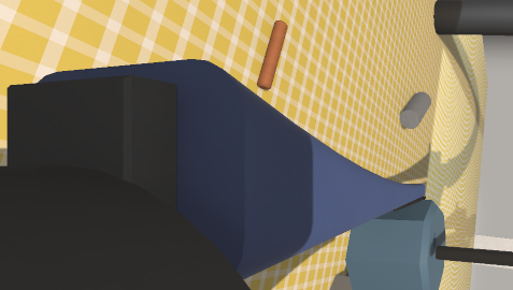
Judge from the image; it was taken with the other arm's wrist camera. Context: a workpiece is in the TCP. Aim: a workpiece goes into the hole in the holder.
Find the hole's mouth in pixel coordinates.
(434, 240)

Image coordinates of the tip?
(437, 252)

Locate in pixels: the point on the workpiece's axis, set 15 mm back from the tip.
(476, 255)

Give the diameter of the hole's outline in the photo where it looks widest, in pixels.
16

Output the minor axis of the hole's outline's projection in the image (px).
3

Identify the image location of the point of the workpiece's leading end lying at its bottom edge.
(436, 259)

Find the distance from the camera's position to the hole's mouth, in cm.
14.3 cm

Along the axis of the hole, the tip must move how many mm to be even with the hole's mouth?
2.9 mm

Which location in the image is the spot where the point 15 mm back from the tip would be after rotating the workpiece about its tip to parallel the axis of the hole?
(476, 254)

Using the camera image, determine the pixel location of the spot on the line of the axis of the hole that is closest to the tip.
(441, 240)

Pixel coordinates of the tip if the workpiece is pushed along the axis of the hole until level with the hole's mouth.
(429, 252)

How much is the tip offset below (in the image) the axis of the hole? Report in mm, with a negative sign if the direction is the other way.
+4.7

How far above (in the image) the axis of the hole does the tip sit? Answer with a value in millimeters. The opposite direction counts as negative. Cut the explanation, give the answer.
-4.7

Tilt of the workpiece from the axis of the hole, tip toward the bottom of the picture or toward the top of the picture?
up

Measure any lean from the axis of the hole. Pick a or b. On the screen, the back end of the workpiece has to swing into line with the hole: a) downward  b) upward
b

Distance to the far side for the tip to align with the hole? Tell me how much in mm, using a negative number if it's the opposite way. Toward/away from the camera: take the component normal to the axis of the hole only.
+7.5

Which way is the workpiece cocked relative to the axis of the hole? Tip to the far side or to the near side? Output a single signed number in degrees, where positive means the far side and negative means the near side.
-1
